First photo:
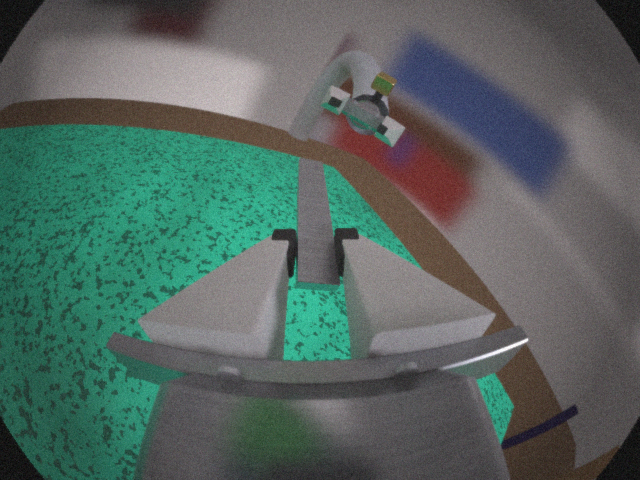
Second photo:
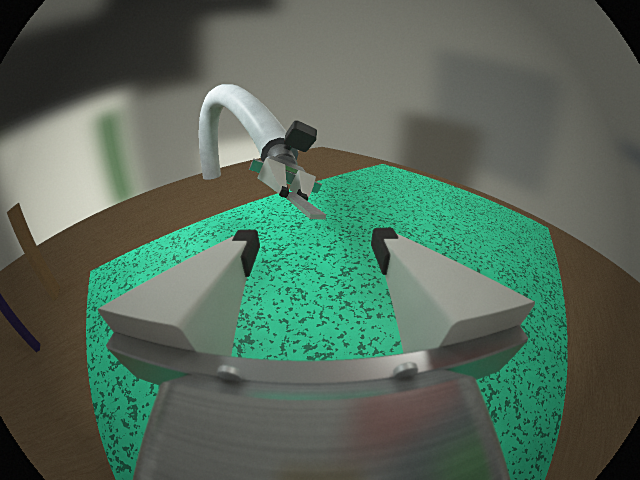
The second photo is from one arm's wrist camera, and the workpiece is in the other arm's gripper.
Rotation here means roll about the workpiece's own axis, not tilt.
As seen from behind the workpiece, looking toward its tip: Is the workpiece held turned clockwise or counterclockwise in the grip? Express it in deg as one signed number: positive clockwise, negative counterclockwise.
14
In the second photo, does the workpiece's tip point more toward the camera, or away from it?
toward
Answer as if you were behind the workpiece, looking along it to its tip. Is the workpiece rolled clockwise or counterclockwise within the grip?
clockwise
